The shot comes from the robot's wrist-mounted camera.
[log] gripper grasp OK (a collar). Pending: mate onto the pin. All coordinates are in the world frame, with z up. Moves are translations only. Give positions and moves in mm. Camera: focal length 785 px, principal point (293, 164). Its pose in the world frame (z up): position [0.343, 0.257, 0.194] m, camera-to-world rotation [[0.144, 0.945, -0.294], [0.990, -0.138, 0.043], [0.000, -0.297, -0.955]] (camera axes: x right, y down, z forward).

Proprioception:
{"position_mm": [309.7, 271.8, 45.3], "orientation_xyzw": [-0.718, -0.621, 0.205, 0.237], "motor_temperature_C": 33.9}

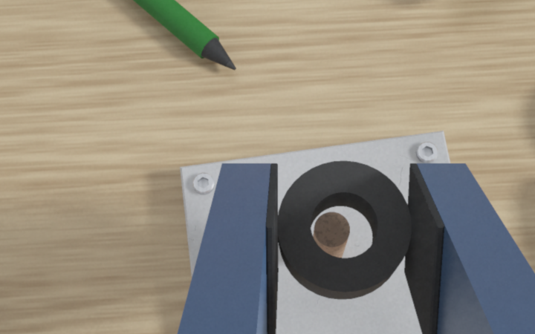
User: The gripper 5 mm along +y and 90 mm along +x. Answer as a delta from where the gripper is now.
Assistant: [90.0, 5.0, 0.0]
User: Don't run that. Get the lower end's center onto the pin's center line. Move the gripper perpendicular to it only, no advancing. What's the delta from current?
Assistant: [-3.5, -0.9, 0.0]
